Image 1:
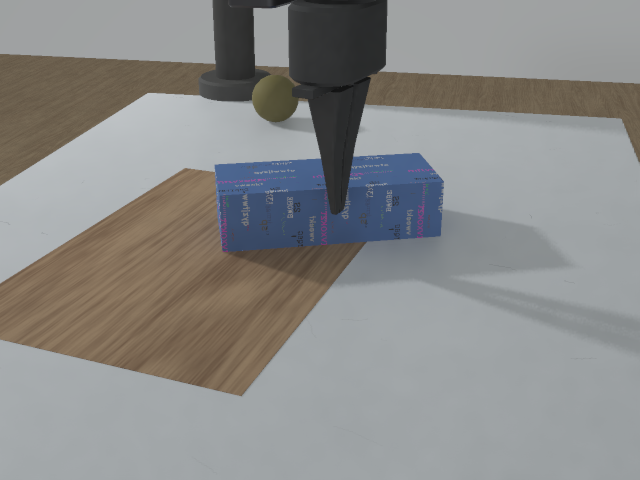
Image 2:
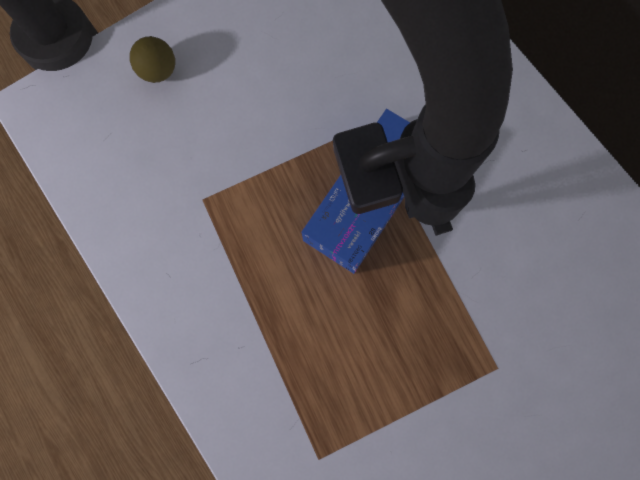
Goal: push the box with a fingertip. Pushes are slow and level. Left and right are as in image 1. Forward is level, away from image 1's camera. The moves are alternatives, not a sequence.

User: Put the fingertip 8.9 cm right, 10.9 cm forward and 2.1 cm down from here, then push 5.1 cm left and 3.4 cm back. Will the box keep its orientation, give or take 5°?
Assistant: Yes.

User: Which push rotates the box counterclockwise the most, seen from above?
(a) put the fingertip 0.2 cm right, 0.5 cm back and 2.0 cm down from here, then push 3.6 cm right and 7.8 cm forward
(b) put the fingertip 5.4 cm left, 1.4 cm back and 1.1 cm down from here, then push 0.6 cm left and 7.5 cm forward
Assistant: (a)

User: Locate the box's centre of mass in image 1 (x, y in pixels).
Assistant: [326, 199]

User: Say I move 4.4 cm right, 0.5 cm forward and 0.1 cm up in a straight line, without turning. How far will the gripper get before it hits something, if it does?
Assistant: All the way

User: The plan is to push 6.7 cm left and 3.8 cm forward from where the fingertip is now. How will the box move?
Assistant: It slides, and turns clockwise by about 20° (seen from above).

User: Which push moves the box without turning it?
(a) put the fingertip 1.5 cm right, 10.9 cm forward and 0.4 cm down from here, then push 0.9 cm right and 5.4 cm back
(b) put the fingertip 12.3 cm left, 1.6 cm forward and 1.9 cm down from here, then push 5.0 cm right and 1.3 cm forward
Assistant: (b)
